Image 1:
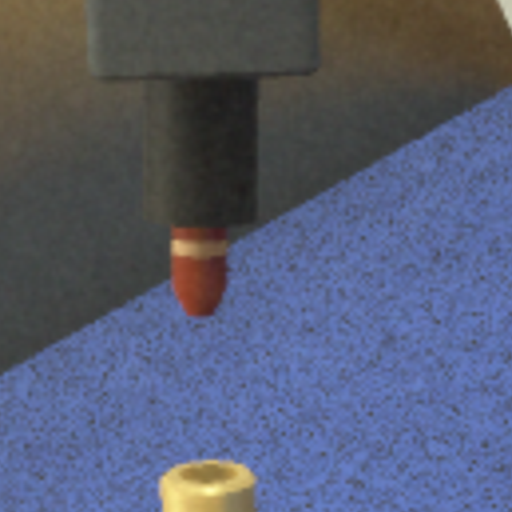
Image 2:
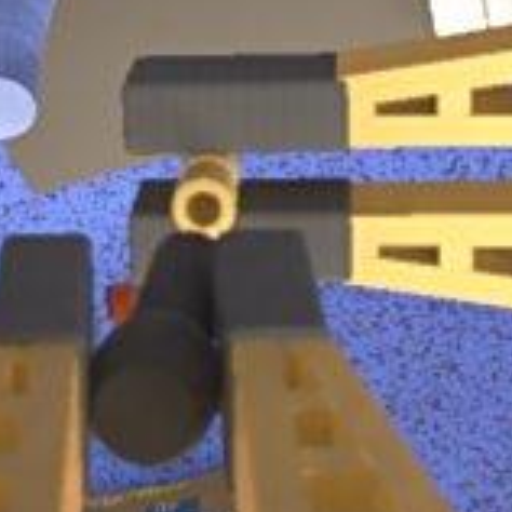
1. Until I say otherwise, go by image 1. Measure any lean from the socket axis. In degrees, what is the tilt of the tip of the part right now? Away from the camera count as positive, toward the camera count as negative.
-2°
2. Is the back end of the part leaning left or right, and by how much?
Right, 2°
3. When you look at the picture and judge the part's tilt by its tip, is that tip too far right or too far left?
The tip is too far left.
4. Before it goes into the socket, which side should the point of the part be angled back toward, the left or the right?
It should be angled back toward the right.
